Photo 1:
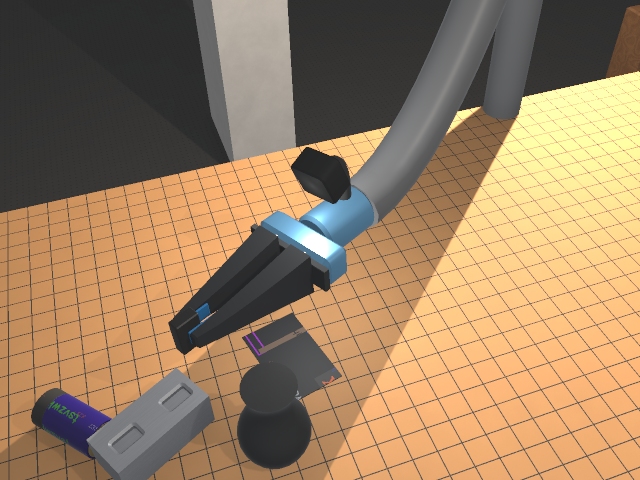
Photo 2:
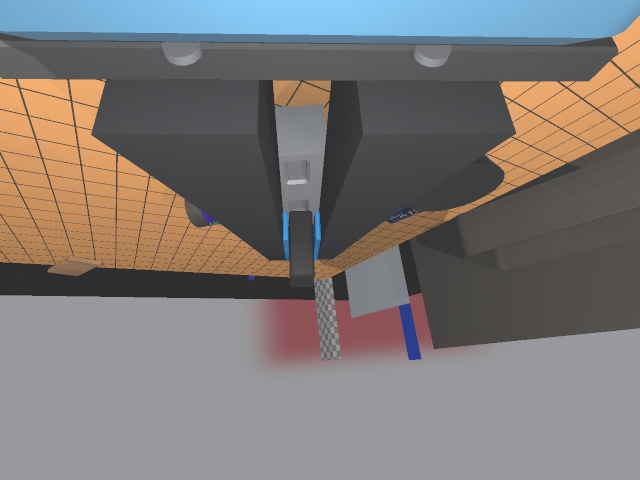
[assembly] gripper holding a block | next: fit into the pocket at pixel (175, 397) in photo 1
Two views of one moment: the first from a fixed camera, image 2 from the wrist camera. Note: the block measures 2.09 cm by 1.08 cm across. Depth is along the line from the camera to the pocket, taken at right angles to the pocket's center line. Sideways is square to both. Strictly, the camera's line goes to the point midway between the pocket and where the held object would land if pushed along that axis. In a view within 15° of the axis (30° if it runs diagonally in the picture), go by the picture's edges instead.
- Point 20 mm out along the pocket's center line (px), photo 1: (171,382)
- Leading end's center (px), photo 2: (300,219)
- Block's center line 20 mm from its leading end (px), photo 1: (185,327)
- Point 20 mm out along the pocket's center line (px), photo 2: (299,202)
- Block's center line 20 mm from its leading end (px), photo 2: (301,258)
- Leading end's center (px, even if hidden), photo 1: (191,344)
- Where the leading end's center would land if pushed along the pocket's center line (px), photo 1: (199,376)
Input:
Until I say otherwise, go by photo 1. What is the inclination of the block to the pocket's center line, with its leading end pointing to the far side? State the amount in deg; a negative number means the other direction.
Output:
-2.7
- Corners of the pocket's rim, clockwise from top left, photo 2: (286,163), (306,161), (306,181), (288,183)
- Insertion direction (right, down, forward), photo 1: [0.02, 0.72, 0.69]
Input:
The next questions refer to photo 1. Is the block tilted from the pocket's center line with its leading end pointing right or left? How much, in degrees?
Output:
1.5° right
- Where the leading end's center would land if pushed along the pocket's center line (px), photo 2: (294,147)
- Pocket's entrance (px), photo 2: (297,173)
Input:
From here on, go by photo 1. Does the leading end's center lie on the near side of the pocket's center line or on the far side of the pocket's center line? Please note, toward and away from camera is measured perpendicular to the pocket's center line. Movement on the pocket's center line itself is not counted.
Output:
Far side
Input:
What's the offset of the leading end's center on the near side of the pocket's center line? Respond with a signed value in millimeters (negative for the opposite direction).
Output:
-12
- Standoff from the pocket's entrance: 43 mm
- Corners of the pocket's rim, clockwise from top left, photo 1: (160,401), (181,384), (191,392), (169,410)
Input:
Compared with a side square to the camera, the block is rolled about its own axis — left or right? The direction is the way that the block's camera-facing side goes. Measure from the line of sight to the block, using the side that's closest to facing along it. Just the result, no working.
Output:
Right
